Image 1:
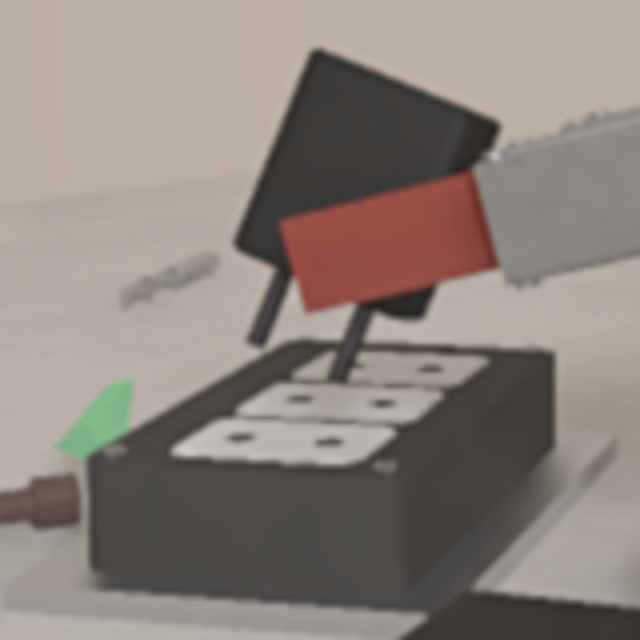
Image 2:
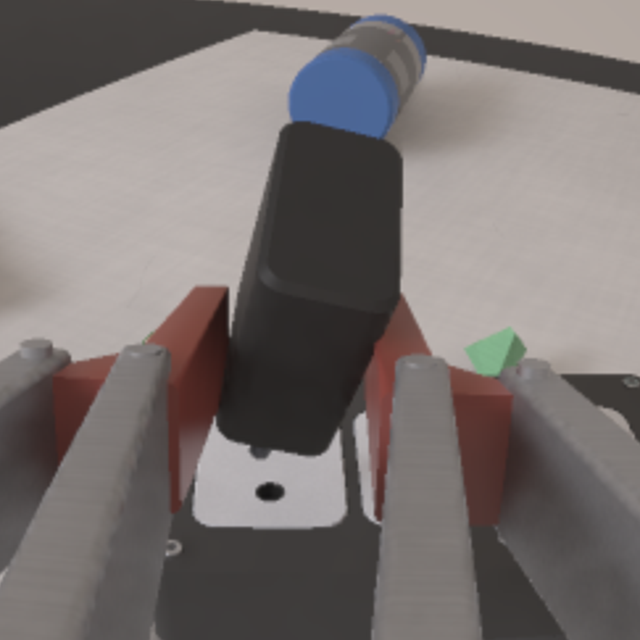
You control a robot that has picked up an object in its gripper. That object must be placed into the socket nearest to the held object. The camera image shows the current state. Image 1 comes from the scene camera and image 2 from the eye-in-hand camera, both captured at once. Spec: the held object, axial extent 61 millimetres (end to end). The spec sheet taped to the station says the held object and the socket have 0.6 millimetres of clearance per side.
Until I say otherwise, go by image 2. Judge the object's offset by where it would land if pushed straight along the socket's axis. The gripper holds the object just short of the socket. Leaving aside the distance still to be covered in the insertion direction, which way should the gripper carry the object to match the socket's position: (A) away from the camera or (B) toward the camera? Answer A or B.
A

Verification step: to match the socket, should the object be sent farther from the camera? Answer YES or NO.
YES

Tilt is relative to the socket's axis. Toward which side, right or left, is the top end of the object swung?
right

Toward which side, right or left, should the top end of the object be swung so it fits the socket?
left

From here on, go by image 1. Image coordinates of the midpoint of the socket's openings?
[285, 440]

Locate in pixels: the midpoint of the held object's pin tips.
[294, 364]

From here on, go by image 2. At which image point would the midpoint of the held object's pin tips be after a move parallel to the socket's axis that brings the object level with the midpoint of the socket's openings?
[265, 471]

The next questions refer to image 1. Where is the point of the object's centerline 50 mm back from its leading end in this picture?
[387, 134]

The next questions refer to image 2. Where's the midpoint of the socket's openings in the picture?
[270, 463]

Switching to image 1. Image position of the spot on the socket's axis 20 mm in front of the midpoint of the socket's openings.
[283, 342]

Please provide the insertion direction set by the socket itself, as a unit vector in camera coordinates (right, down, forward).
[0.01, 1.00, 0.09]

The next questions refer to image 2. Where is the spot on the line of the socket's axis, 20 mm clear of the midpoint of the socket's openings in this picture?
[270, 388]

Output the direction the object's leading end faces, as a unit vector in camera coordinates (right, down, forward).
[-0.23, 0.61, 0.75]

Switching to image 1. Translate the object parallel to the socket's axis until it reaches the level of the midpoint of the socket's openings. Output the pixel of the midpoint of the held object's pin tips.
[296, 442]

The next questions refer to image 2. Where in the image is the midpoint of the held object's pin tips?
[264, 412]

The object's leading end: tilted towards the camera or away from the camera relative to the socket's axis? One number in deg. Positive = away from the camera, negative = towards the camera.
21

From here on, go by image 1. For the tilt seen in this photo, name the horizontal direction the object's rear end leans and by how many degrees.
Right, 23°

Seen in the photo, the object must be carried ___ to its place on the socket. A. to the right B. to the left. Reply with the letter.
B

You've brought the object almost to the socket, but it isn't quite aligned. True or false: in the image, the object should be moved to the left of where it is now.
True
